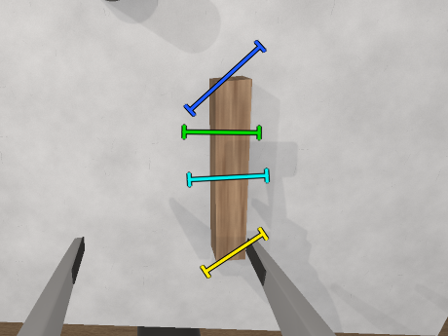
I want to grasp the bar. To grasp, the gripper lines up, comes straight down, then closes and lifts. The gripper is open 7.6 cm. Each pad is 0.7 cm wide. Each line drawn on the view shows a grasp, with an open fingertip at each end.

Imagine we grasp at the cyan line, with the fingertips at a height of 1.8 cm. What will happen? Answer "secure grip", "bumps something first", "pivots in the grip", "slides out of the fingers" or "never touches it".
secure grip
